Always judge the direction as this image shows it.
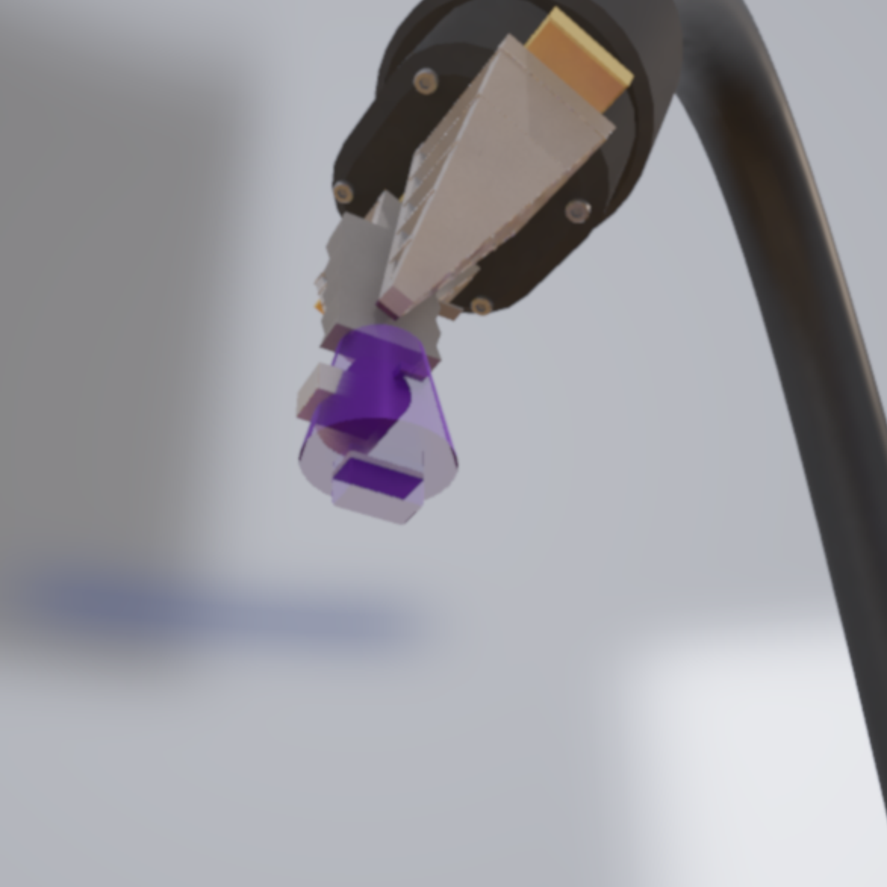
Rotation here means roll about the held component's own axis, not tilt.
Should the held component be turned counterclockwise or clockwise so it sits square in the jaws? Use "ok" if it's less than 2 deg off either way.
Clockwise
